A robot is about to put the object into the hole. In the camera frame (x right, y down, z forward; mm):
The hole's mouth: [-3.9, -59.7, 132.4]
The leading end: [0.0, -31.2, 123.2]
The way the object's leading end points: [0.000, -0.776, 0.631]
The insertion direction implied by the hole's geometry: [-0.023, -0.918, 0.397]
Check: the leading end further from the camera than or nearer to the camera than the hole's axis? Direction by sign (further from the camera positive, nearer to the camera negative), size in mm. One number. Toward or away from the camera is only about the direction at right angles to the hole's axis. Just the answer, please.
2.8

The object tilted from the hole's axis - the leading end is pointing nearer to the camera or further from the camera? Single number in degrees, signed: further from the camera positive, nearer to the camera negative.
16

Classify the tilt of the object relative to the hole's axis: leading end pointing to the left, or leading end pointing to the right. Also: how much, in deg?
right, 1°

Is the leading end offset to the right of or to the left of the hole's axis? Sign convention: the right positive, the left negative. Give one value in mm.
3.2
